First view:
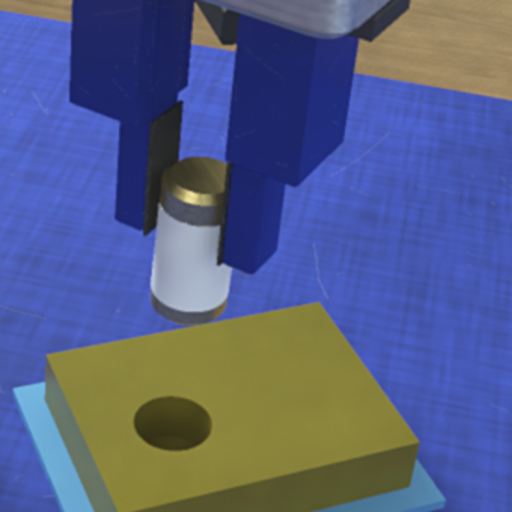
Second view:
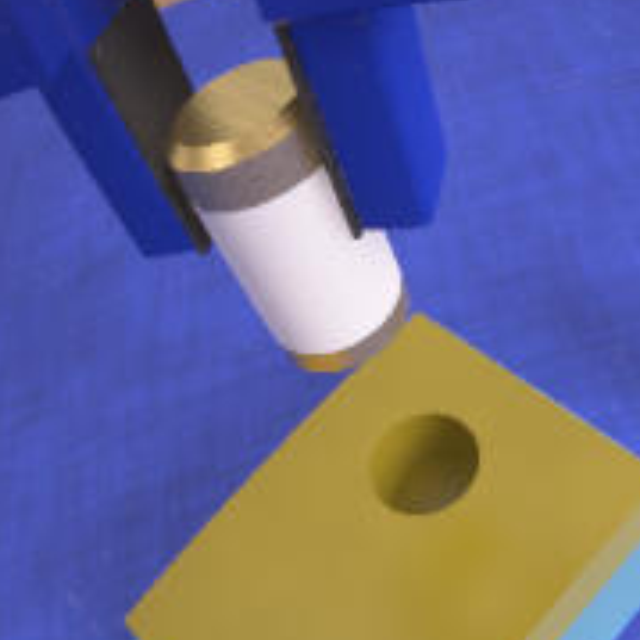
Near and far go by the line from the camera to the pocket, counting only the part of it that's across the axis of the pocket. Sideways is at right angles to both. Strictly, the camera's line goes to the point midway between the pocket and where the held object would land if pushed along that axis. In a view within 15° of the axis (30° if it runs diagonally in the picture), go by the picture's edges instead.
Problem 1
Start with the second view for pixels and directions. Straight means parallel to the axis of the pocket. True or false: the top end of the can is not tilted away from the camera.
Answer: False
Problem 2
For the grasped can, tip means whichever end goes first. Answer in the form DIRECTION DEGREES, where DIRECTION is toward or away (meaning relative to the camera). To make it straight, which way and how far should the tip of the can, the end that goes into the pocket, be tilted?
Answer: away 2
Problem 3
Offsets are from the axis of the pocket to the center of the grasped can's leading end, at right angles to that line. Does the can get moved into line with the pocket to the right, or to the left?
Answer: right
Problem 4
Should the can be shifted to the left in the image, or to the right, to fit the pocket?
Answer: It should be shifted to the right.
